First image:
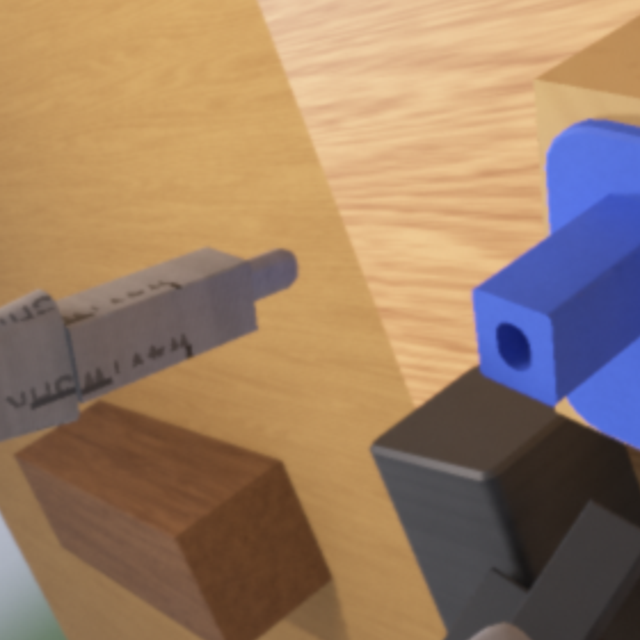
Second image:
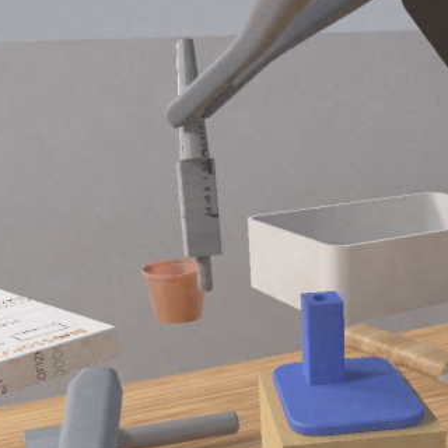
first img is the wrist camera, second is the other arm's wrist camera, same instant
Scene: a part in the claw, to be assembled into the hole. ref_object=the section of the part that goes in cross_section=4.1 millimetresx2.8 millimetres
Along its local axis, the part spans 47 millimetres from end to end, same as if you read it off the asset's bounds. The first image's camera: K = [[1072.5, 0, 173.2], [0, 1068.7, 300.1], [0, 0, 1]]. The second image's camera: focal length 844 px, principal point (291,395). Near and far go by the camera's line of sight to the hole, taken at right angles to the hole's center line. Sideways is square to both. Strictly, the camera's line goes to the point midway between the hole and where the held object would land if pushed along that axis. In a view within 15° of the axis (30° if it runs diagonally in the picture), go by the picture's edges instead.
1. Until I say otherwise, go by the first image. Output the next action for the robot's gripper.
Tilt the part's rear end 8 degrees toward the bottom of the picture and 7 degrees further from the camera, pivoting on its tip. Twist it 5 degrees clockwise, as seen from its rear end. Shift the part 16.6 mm toward the bottom of the picture and 16.5 mm nearer to the camera. Then slide it straight in.
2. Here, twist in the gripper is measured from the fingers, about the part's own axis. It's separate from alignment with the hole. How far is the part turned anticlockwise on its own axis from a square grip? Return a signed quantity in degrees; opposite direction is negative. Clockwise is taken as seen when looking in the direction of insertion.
31
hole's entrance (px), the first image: (513,347)
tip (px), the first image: (290,265)
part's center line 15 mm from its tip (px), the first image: (160,315)
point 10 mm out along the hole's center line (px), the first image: (427,412)
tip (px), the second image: (206,291)
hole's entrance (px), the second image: (321,297)
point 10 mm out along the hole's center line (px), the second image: (321,249)
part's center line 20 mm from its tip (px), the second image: (197,189)
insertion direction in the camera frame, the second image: [0.03, 0.92, 0.39]
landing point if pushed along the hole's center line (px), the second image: (206,304)
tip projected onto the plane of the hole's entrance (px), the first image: (311,251)
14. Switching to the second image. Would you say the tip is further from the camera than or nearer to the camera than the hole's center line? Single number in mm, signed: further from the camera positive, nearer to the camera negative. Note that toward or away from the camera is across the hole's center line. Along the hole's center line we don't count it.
-1.2
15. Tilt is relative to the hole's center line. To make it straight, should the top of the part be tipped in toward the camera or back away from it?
It should be tipped 11 degrees in toward the camera.
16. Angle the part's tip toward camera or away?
away
